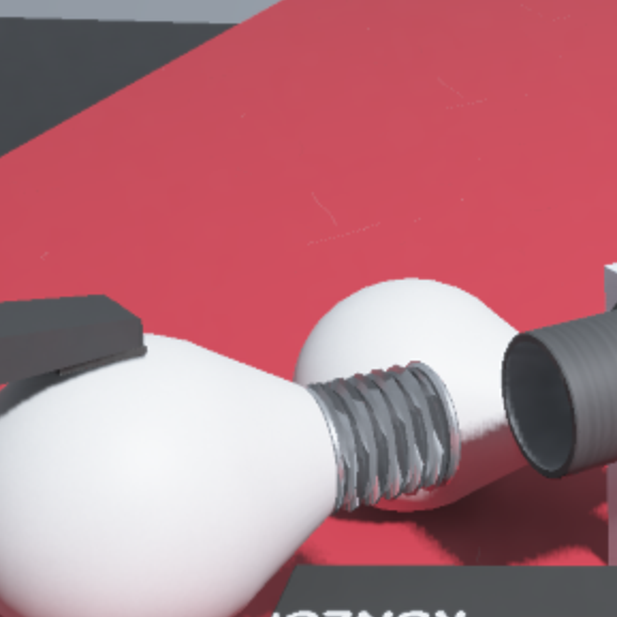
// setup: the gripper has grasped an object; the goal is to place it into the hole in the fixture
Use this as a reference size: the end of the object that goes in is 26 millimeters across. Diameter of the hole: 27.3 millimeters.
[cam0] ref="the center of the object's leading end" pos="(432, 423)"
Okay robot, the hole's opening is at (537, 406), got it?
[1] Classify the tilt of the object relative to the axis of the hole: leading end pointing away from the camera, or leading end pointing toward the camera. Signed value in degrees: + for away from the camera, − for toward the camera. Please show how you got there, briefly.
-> If it were straight, the object would be seen about 66° from end-on
It's seen about 66° from end-on
Its rear end leans 66 - 66 = 0°
Answer: 0
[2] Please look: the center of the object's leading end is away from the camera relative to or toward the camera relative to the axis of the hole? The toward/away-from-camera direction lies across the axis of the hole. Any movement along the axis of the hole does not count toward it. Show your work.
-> Leading end at (432, 423), hole at (537, 406)
Gap along the axis ≈ 25.1 mm
Pushed straight in, it lands at (542, 393)
Its miss has a component of 8.1 px toward the camera
Scale that way ≈ 2.25 px/mm
Offset = 8.1 / 2.25 = 3.6 mm
Answer: Toward
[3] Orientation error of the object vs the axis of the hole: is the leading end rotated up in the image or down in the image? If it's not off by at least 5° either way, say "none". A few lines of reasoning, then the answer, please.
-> Leading end at (432, 423)
50 mm back along its center line: (181, 482)
If it were straight, that would be at (182, 489)
The difference has a component of 7.5 px up in the image
At about 5.54 px/mm, that's 7.5 / 5.54 = 1.4 mm
Its rear end leans asin(1.4 / 50) = 2° that way, so its leading end points down in the image
Answer: none
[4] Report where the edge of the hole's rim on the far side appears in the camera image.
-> (508, 413)
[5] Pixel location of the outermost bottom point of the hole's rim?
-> (553, 470)
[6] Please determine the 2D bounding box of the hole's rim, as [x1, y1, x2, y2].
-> [504, 342, 571, 470]
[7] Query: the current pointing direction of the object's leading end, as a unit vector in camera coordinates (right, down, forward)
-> [0.80, -0.15, 0.59]
